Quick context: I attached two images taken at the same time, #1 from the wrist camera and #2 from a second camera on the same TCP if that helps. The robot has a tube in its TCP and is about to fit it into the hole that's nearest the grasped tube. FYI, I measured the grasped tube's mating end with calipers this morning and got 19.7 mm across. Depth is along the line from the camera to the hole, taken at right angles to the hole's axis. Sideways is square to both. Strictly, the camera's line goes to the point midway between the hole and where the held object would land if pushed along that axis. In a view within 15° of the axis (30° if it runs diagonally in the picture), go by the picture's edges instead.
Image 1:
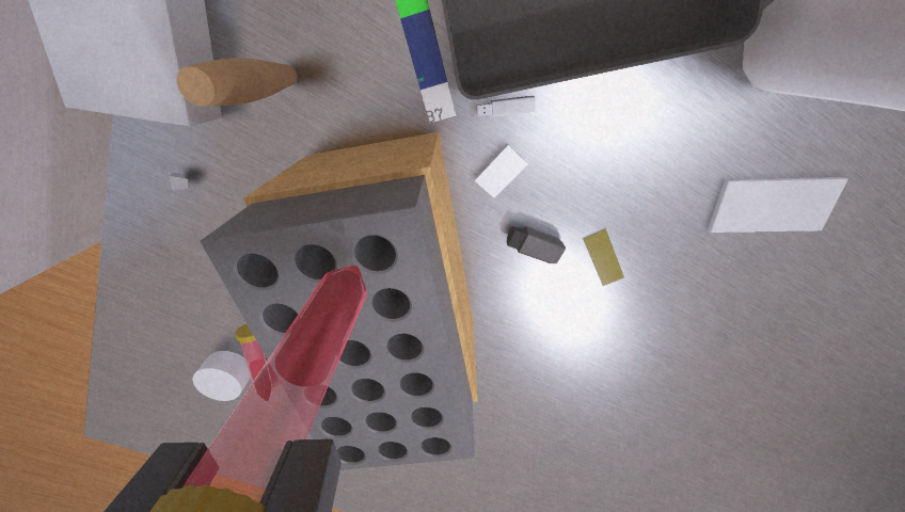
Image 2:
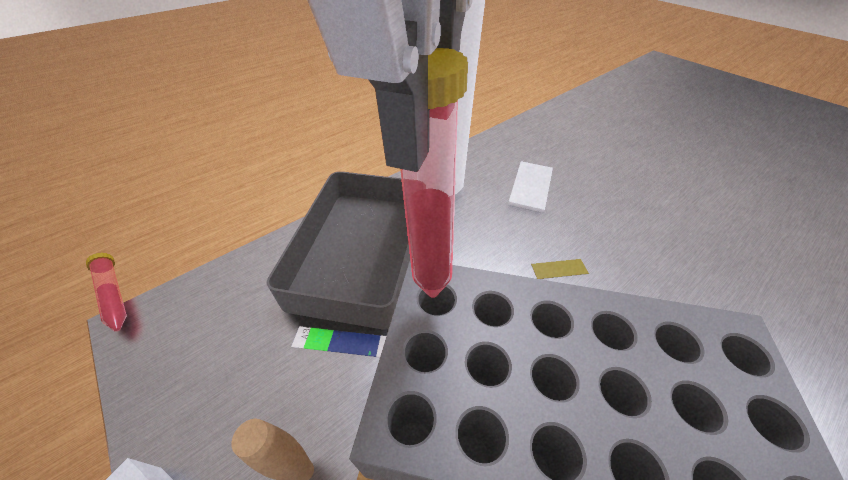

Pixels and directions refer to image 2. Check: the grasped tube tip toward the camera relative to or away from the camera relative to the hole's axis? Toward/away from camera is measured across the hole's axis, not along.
toward
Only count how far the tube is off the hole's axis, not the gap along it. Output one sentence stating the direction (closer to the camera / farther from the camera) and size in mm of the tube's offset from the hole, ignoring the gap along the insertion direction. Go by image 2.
The tube is 6 mm closer to the camera.
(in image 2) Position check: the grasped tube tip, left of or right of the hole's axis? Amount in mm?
2 mm left
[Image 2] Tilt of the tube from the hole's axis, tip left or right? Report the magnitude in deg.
2 deg right
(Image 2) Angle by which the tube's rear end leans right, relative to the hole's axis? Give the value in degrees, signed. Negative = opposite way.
-2
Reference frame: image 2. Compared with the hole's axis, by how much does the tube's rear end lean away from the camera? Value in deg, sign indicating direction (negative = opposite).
1
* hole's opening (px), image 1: [374, 254]
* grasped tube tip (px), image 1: [354, 269]
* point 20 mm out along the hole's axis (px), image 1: [366, 276]
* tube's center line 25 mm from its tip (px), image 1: [338, 299]
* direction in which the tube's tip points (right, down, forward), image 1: [0.02, -0.45, 0.89]
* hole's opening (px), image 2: [436, 298]
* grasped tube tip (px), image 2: [432, 293]
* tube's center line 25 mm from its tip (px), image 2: [431, 264]
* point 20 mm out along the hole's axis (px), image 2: [437, 277]
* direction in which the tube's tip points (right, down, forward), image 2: [0.04, 0.68, 0.73]
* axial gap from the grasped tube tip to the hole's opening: 14 mm
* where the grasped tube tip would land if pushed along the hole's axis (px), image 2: [432, 307]
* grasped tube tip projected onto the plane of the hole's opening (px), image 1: [361, 254]
